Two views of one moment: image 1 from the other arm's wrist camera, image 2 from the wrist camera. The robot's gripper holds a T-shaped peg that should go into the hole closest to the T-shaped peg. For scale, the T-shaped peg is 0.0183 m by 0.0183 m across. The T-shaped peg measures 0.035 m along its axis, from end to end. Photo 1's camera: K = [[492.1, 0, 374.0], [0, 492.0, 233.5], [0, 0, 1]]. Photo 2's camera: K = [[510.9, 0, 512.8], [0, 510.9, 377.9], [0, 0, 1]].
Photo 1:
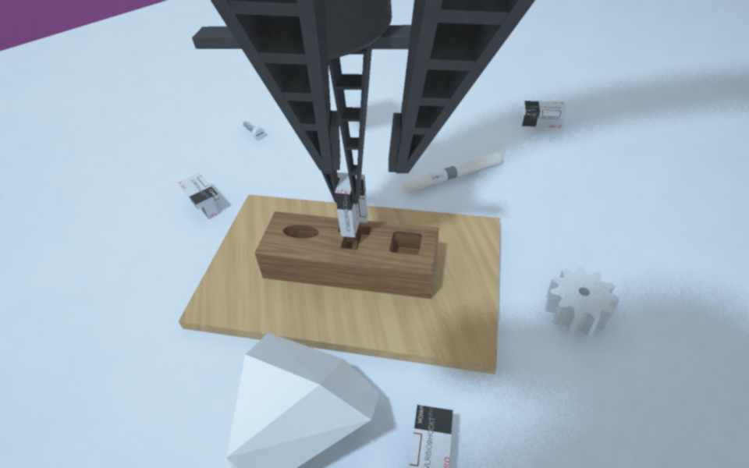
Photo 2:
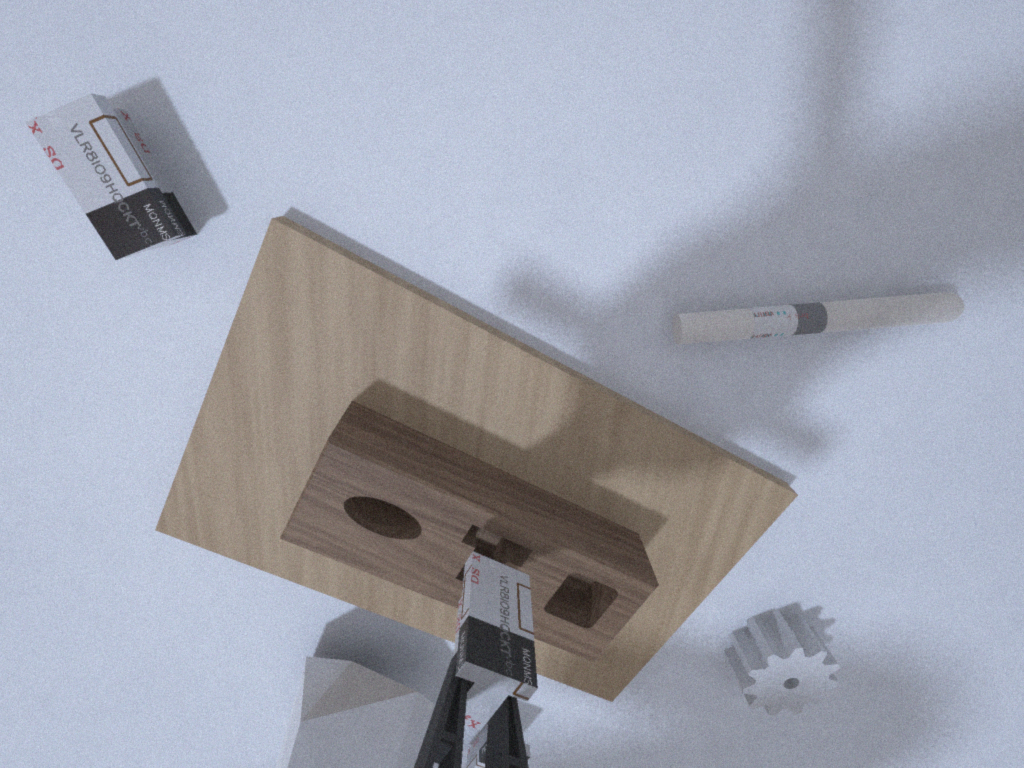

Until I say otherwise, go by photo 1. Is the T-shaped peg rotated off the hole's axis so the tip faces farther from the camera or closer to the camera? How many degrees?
0°
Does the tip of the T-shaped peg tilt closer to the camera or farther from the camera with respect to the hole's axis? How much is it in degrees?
0°
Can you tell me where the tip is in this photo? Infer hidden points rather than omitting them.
(351, 226)
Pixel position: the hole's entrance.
(352, 237)
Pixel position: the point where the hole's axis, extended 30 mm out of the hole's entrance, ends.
(348, 202)
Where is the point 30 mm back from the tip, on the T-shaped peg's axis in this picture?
(346, 189)
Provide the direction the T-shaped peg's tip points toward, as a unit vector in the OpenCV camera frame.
[0.05, 0.70, 0.71]
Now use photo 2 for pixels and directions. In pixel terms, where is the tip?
(486, 585)
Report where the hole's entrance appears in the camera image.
(486, 561)
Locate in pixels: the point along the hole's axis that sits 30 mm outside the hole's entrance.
(484, 645)
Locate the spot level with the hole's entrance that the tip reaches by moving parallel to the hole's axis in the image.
(486, 561)
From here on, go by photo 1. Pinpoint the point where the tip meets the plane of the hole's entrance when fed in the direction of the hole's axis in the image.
(352, 237)
